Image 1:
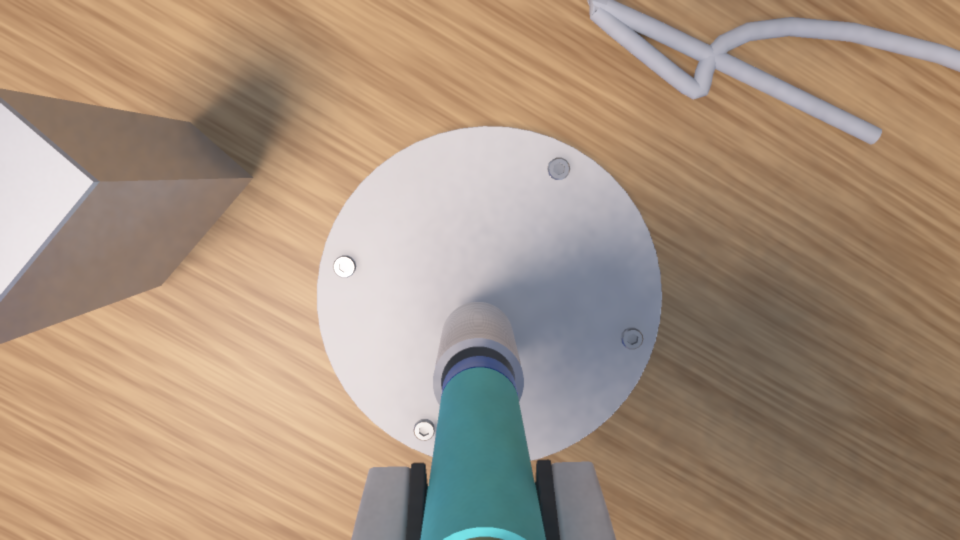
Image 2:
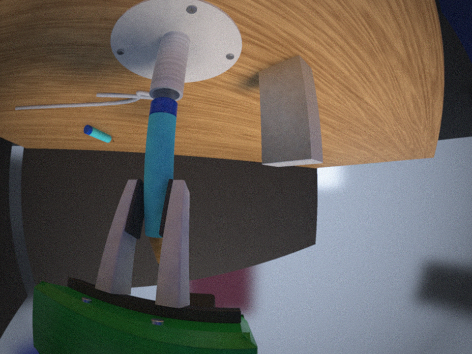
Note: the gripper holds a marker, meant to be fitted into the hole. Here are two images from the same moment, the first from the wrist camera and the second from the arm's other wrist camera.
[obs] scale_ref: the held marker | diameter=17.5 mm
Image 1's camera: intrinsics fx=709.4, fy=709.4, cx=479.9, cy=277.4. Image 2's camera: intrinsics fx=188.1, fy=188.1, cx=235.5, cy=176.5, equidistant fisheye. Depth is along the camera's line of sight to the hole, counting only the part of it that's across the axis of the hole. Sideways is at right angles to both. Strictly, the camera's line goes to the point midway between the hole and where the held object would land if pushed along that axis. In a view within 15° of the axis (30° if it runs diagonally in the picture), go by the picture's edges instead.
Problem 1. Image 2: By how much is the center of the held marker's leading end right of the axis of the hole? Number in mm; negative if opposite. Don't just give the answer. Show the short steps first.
Leading end at (164, 102), hole at (165, 94)
Gap along the axis ≈ 5.6 mm
Pushed straight in, it lands at (165, 94)
Its miss has a component of 0.4 px left
Scale that way ≈ 1.52 px/mm
Offset = 0.4 / 1.52 = 0.3 mm
Final answer: -0.3
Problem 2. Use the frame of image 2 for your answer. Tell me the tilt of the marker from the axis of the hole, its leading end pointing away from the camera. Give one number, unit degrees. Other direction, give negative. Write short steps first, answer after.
If it were straight, the marker would be seen about 65° from end-on
It's seen about 65° from end-on
Its tail end leans 65 - 65 = 0°
Final answer: 0
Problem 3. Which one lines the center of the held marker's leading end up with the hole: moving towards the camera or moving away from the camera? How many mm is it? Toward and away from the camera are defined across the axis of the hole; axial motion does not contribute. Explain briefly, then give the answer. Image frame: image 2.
Image 2: leading end at (164, 102), hole at (165, 94)
Image 1: leading end at (479, 390), hole at (478, 382)
Let g be the gap along the axis, d the offset away from image 2's camera, and s the offset to the right in image 2
s ≈ -0.3 mm
In image 2 it looks 4.9 mm out along the axis: 0.89 g + 0.46 d = 4.9
In image 1 it looks 1.9 mm out along the axis: 0.29 g - 0.88 d - 0.37 s = 1.9
Solving: g = 5.6 mm, d = -0.2 mm
Final answer: away, 0.2 mm
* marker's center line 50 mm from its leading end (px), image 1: (481, 484)
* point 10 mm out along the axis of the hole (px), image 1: (478, 395)
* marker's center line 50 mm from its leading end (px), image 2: (158, 182)
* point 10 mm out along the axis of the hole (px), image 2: (164, 108)
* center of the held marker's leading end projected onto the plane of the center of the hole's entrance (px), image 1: (479, 383)
